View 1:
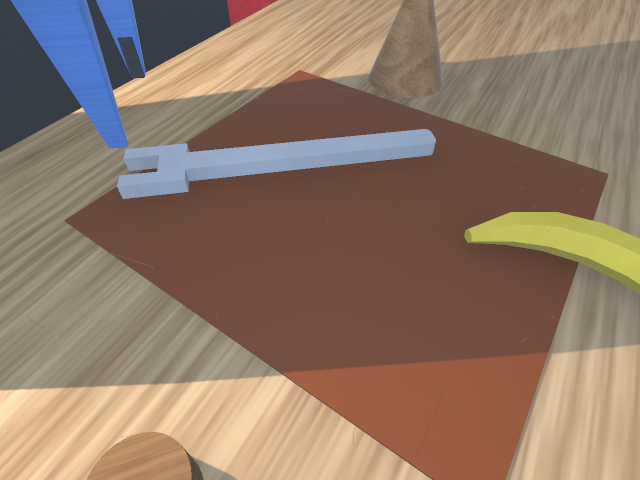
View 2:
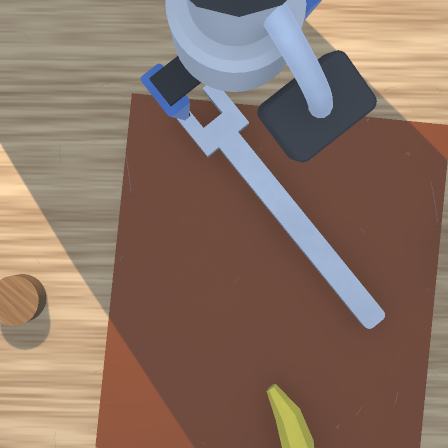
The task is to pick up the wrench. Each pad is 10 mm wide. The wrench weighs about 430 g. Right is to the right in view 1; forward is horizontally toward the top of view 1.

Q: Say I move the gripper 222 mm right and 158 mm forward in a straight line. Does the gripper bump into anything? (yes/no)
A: yes
